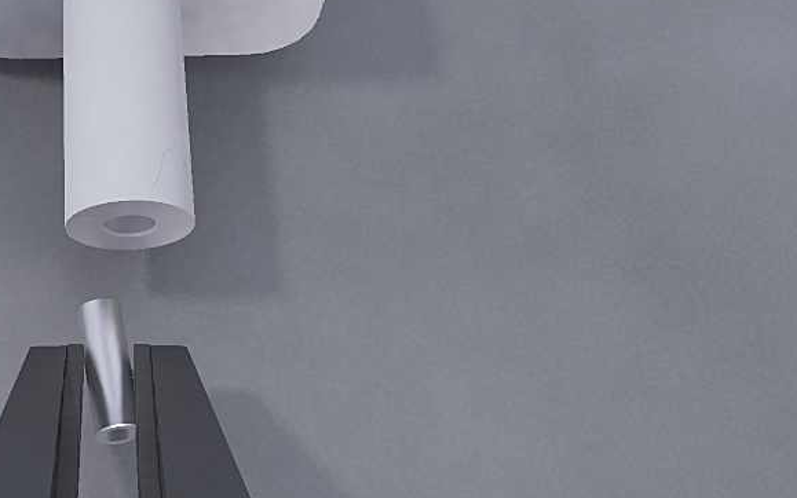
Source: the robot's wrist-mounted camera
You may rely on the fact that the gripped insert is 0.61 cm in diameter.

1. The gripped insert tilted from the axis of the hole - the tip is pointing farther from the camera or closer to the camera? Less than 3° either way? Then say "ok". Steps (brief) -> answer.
If it were straight, the gripped insert would be seen about 72° from end-on
It's seen about 62° from end-on
Its rear end leans 72 - 62 = 10° closer to the camera, so its tip points farther from the camera
Answer: Farther
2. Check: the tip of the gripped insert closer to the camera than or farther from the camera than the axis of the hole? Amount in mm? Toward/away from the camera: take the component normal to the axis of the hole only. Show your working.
Tip at (99, 309), hole at (130, 226)
Gap along the axis ≈ 9.0 mm
Pushed straight in, it lands at (97, 248)
Its miss has a component of 21.2 px farther from the camera
Scale that way ≈ 2.69 px/mm
Offset = 21.2 / 2.69 = 7.9 mm
Answer: Farther, 7.9 mm
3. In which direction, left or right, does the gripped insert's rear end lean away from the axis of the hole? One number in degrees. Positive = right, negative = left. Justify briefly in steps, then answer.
Tip at (99, 309)
10 mm back along its center line: (109, 376)
If it were straight, that would be at (100, 382)
The difference has a component of 8.8 px right
At about 7.58 px/mm, that's 8.8 / 7.58 = 1.2 mm
Its rear end leans asin(1.2 / 10) = 7° that way, so its tip points left
Answer: 7
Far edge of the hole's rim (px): (130, 236)
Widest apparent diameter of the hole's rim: 51 px
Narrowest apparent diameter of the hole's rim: 19 px
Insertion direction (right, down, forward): [-0.04, -0.90, 0.44]
